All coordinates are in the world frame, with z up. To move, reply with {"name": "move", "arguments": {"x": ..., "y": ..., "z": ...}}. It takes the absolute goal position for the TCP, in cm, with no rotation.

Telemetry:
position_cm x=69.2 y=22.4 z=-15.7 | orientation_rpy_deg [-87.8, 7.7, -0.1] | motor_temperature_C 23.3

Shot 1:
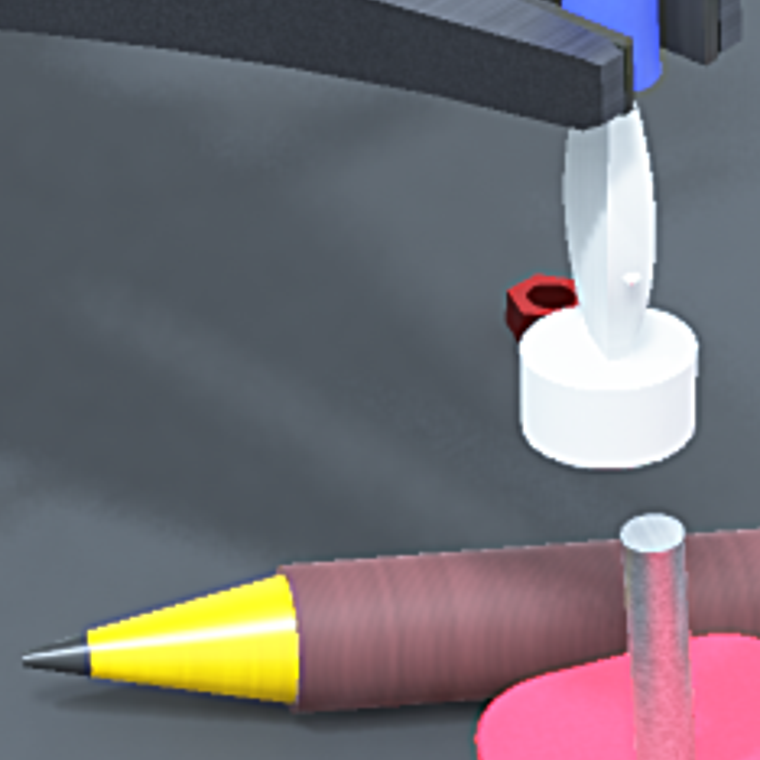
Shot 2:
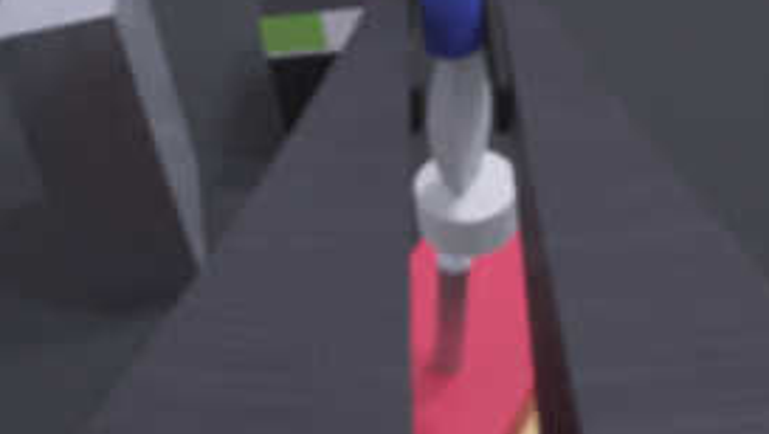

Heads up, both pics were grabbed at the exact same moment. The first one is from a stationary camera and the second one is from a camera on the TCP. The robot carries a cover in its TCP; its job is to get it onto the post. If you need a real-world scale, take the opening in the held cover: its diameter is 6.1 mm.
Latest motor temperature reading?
23.3 C
